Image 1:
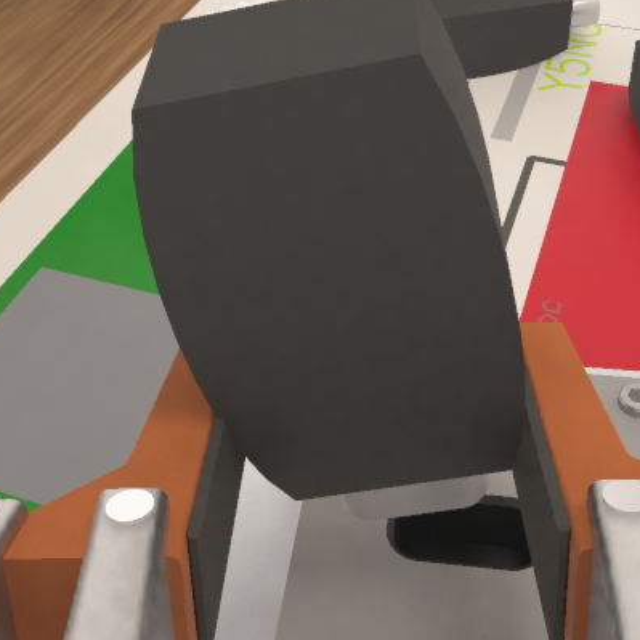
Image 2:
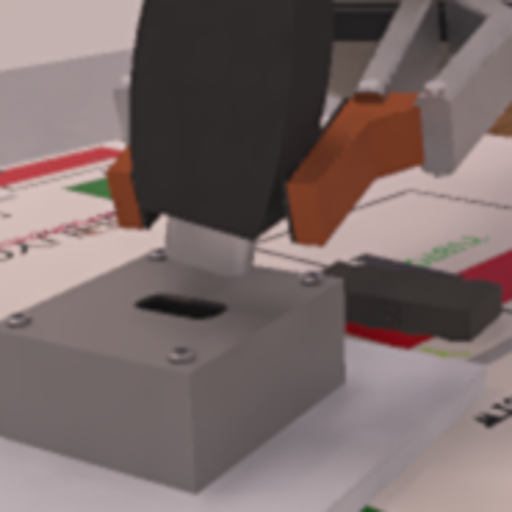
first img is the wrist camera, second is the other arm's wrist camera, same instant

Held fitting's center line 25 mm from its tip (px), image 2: (220, 155)
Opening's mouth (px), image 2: (180, 306)
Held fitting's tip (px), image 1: (416, 485)
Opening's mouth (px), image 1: (465, 528)
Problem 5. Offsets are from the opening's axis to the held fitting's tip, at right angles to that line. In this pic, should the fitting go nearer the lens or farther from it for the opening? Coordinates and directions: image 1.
Farther
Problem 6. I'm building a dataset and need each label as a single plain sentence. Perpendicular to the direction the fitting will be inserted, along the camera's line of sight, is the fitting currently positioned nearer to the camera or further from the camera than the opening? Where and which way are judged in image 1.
It is positioned nearer to the camera.
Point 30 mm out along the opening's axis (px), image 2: (172, 178)
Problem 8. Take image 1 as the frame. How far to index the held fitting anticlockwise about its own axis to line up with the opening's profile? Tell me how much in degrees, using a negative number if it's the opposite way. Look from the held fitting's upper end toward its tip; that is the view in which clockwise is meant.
-8
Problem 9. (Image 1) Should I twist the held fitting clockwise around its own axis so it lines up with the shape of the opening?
Yes
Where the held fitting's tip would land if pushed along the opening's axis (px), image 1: (415, 532)
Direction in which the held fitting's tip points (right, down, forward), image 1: [0.22, 0.79, 0.57]
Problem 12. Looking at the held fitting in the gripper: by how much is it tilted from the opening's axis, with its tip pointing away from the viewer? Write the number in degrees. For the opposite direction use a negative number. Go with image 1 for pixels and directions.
0
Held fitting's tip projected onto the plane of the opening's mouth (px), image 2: (210, 308)
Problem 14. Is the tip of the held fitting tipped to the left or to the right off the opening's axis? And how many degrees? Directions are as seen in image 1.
Right, 11°
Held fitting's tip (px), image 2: (207, 261)
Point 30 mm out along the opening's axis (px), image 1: (474, 390)
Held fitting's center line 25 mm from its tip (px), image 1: (378, 361)
